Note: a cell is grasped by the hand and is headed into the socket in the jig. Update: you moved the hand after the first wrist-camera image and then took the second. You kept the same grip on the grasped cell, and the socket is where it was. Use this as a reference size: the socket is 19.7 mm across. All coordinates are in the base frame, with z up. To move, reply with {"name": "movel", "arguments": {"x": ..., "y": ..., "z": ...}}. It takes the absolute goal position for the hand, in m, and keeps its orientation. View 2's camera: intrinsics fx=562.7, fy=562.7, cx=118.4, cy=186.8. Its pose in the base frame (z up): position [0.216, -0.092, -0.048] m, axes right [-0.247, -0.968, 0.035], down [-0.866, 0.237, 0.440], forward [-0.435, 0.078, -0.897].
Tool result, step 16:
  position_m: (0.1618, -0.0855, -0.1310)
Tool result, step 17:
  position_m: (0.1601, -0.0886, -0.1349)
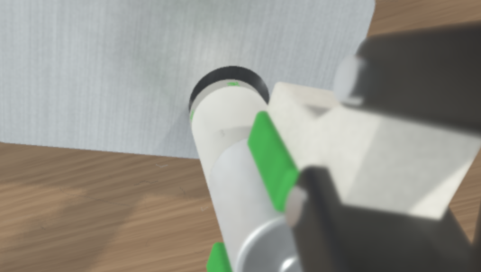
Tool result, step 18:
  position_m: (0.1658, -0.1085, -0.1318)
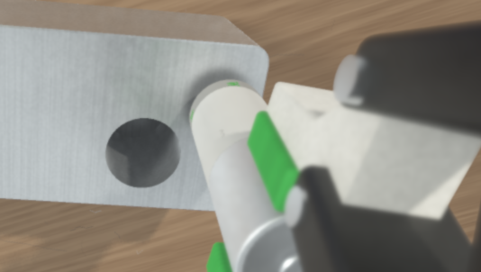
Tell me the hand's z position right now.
-0.1318 m

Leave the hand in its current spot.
{"name": "movel", "arguments": {"x": 0.1658, "y": -0.1085, "z": -0.1318}}

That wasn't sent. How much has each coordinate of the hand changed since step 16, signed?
(0.0040, -0.0230, -0.0008)
